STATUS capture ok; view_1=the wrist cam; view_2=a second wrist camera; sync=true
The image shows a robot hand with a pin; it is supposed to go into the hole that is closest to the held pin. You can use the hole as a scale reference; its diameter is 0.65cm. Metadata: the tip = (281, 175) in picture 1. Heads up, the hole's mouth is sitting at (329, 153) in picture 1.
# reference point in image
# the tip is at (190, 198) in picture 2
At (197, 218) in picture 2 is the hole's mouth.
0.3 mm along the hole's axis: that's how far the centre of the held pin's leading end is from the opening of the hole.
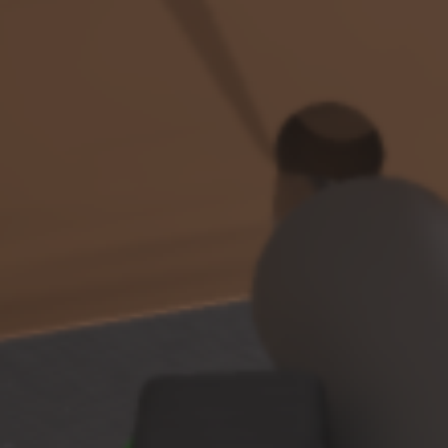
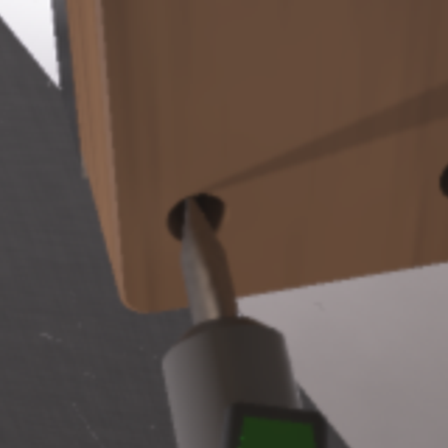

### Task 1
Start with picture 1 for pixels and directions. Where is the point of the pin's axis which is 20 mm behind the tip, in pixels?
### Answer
(380, 306)

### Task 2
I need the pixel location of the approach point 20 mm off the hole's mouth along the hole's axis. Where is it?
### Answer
(300, 302)

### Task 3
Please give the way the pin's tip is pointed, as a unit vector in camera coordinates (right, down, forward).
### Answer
[-0.34, -0.30, 0.89]

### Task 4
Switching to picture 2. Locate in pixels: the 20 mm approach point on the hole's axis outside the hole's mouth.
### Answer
(245, 355)

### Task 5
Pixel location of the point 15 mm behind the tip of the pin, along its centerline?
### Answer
(219, 330)

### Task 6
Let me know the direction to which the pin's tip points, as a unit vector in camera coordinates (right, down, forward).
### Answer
[-0.21, -0.86, 0.47]

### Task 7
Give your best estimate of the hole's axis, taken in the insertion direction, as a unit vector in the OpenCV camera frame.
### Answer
[-0.25, -0.64, 0.73]

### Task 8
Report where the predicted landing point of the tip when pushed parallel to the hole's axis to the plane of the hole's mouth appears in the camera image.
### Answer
(189, 197)

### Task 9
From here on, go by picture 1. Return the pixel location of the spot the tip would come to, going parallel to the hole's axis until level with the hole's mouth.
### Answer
(282, 173)

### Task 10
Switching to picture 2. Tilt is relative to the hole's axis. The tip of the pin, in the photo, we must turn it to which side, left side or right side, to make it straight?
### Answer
left

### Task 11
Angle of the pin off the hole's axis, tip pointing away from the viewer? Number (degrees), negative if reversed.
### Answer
-18.6

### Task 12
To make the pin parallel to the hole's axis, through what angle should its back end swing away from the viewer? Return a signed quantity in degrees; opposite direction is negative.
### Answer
-18.6

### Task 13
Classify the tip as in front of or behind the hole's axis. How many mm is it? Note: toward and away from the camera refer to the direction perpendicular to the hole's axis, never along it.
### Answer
3 mm in front

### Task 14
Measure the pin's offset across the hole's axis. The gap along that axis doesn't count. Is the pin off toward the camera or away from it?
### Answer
toward
